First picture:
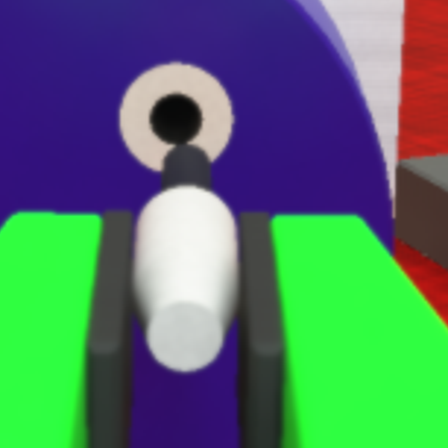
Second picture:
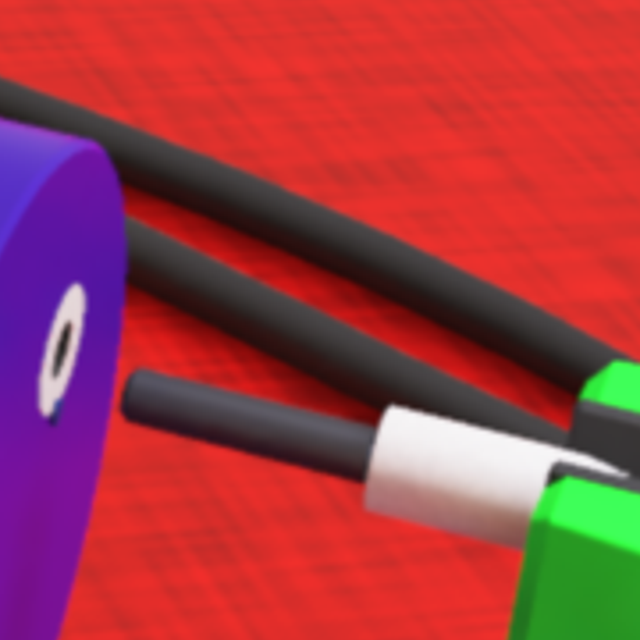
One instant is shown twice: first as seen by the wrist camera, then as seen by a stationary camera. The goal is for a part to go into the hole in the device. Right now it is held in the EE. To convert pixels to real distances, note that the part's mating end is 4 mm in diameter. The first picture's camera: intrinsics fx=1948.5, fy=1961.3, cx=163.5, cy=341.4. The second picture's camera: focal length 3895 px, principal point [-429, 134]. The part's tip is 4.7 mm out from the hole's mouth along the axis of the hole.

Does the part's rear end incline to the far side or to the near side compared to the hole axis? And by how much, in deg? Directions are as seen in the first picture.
0°
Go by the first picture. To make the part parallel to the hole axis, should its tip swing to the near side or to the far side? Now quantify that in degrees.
0°
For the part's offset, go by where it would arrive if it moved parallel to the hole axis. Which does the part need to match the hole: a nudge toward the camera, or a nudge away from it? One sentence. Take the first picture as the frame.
It needs a nudge toward the camera.
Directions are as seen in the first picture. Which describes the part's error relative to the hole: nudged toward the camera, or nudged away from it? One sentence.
It's nudged away from the camera.
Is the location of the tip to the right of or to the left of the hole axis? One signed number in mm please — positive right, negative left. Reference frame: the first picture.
+0.9
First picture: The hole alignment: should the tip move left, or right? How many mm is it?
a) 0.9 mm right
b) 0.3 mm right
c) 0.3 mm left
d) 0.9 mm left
d
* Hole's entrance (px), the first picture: [176, 119]
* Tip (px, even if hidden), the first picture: [186, 165]
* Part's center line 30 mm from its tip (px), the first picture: [185, 291]
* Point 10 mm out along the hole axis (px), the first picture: [175, 152]
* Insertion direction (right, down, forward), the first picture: [0.01, -0.36, 0.93]
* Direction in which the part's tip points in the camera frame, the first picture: [0.01, -0.36, 0.93]
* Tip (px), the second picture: [125, 392]
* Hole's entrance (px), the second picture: [61, 349]
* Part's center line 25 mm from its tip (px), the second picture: [480, 485]
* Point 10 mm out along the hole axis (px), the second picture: [200, 385]
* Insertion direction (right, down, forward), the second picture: [-0.91, -0.23, 0.34]
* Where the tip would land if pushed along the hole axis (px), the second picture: [61, 376]
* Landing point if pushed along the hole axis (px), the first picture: [186, 149]
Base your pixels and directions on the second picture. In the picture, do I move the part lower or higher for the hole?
Move it higher in the picture.
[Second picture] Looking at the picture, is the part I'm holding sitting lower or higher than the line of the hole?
lower
